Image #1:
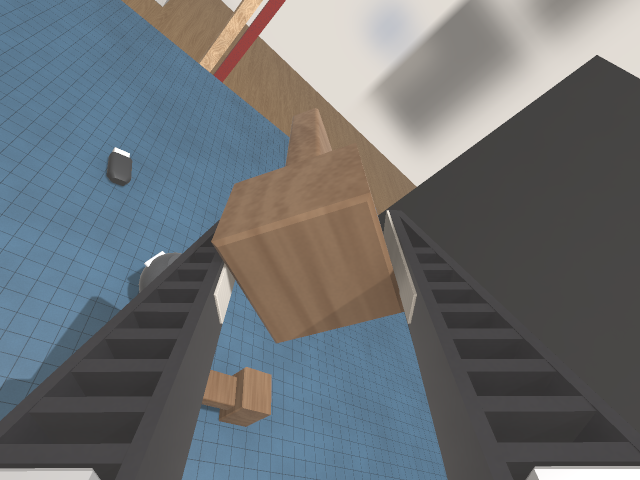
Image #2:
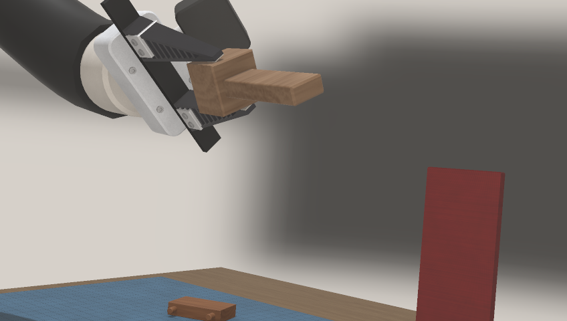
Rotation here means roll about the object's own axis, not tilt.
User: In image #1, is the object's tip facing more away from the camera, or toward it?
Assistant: Away
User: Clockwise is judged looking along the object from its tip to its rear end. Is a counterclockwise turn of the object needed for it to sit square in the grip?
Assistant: Yes
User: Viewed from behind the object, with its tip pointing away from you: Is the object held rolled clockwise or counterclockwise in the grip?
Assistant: Counterclockwise
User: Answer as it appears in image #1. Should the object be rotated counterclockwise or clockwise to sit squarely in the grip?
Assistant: Clockwise
